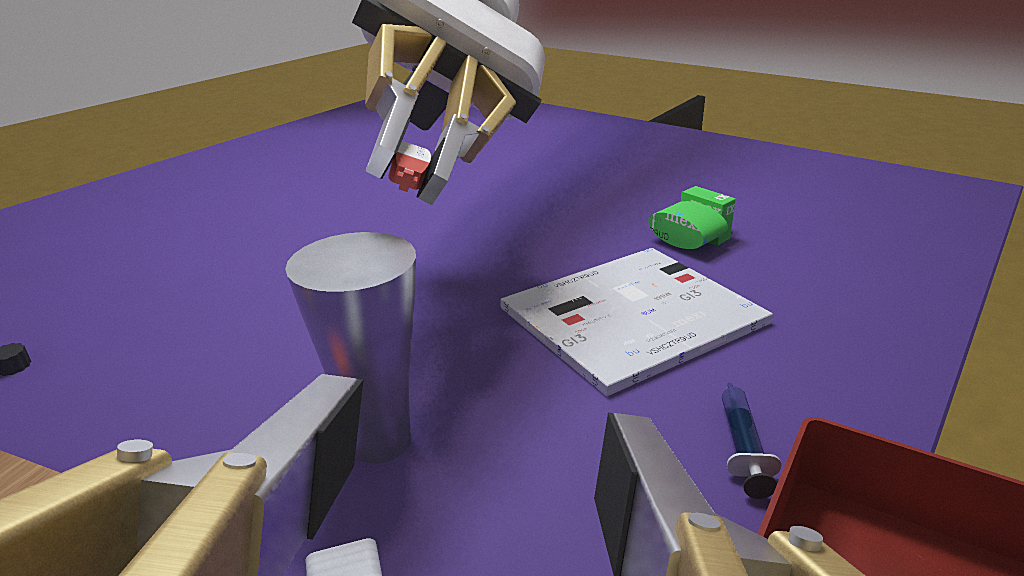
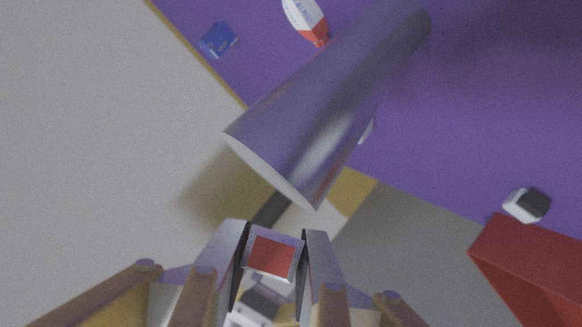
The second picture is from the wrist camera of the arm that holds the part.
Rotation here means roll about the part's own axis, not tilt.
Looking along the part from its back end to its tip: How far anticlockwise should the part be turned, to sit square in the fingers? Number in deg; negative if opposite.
10
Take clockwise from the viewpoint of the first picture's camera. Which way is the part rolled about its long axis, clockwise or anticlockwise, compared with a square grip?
Anticlockwise
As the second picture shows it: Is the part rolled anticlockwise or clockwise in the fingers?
Clockwise
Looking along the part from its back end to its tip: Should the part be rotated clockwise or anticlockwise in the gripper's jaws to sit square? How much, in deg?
10° anticlockwise
